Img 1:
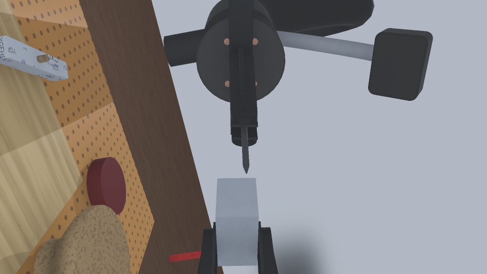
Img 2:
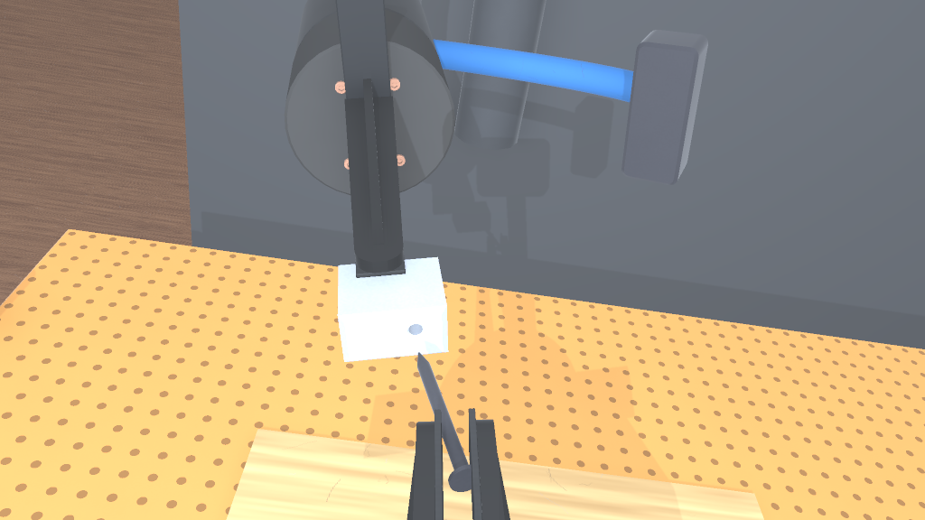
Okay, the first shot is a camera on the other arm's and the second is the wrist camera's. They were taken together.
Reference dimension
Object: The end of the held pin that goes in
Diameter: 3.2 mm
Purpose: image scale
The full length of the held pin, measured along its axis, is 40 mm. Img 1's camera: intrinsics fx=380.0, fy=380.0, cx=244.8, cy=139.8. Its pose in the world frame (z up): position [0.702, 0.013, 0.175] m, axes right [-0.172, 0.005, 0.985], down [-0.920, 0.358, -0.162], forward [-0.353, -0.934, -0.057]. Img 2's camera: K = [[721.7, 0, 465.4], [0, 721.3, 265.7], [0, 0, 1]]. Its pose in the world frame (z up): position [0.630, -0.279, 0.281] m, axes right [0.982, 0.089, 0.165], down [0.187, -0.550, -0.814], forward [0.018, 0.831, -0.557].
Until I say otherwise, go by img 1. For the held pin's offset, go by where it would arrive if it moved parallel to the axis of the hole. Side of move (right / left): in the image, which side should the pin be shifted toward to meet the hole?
Left
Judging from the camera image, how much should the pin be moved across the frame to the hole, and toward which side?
3 mm toward the left
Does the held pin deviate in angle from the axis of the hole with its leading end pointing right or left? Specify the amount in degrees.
0 deg
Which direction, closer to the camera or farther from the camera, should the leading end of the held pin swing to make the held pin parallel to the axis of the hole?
closer
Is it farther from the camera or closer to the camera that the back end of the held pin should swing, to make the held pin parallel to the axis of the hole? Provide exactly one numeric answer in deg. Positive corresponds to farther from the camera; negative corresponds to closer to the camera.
9
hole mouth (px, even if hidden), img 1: (240, 190)
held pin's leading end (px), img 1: (246, 173)
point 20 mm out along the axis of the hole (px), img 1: (240, 163)
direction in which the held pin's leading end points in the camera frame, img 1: [0.04, 0.68, -0.73]
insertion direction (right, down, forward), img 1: [0.03, 0.56, -0.83]
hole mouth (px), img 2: (415, 330)
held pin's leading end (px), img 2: (418, 352)
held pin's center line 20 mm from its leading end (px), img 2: (440, 410)
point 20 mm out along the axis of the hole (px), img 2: (422, 384)
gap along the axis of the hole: 12 mm
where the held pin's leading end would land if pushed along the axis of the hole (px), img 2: (415, 322)
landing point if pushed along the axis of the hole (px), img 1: (247, 190)
